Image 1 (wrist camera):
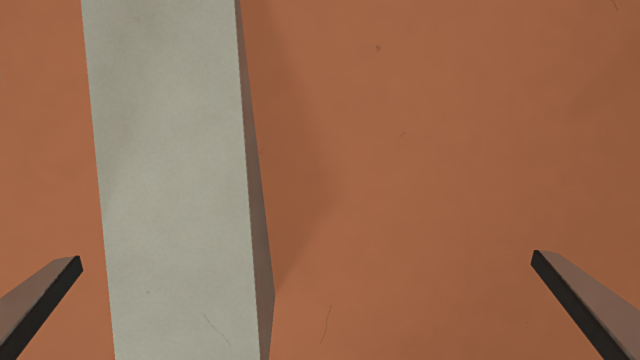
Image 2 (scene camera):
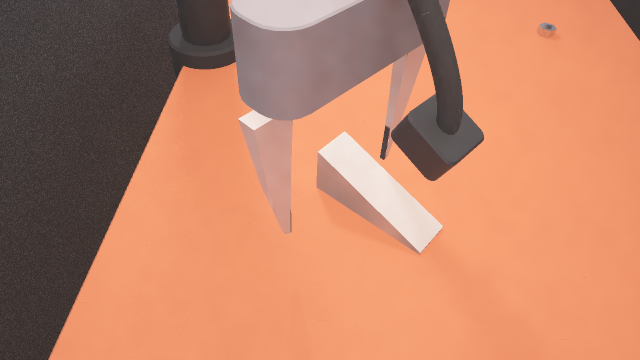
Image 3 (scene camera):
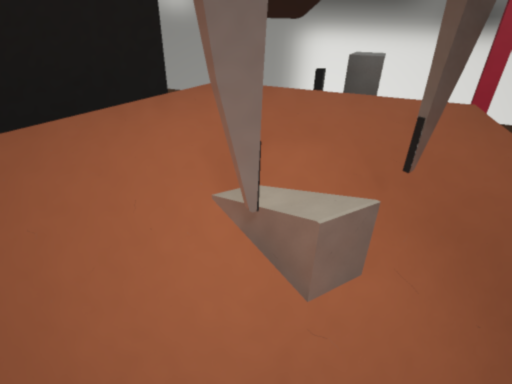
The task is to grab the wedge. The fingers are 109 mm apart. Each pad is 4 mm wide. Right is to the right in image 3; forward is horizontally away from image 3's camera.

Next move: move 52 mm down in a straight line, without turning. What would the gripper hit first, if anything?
The table
